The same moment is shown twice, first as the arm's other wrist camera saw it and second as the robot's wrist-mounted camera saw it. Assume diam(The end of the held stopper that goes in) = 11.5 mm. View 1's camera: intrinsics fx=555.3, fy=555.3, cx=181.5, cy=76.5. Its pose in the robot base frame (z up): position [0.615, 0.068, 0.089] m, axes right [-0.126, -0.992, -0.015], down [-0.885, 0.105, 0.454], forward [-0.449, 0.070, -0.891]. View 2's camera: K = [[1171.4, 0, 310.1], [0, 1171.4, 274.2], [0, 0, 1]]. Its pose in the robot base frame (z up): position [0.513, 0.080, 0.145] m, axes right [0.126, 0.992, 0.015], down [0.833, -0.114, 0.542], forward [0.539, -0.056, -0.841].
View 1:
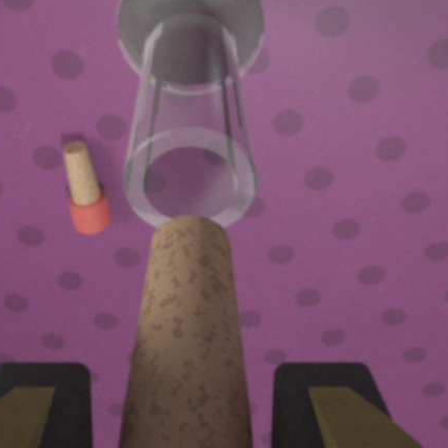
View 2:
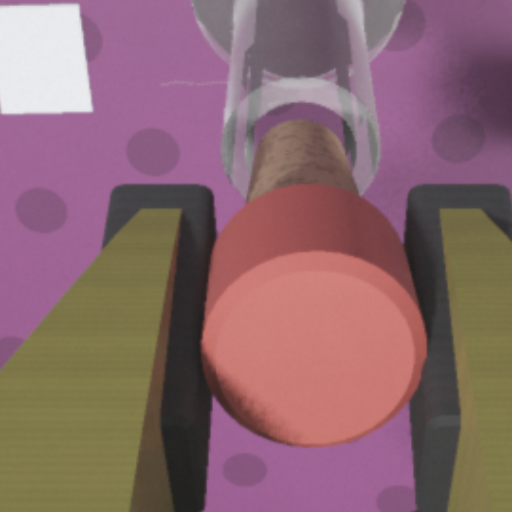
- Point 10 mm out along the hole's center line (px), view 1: (189, 241)
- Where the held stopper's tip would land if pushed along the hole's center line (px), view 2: (299, 131)
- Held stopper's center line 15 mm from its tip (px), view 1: (187, 367)
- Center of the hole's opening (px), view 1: (190, 185)
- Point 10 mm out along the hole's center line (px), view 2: (301, 198)
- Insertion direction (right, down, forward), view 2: [-0.01, -0.54, 0.84]

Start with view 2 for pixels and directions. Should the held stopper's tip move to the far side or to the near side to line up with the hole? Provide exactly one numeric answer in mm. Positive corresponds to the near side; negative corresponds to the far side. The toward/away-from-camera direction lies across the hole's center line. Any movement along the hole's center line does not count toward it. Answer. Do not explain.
-2.6

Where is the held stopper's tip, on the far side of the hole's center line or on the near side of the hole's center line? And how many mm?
2.6 mm to the near side
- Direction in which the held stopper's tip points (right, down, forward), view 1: [0.04, -0.56, 0.83]
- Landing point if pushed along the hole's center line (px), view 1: (191, 201)
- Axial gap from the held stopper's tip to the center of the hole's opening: 7.3 mm
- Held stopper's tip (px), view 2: (299, 162)

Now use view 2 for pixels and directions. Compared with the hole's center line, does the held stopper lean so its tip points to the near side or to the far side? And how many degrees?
7° to the far side

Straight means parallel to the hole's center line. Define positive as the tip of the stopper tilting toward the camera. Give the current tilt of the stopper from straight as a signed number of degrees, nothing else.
-7
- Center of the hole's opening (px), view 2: (300, 153)
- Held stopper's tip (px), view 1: (191, 242)

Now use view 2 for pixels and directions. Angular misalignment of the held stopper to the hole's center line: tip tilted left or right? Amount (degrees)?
1° left

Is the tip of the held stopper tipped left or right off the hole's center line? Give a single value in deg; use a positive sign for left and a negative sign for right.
1

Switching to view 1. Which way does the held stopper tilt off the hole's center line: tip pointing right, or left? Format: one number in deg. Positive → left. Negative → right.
-1
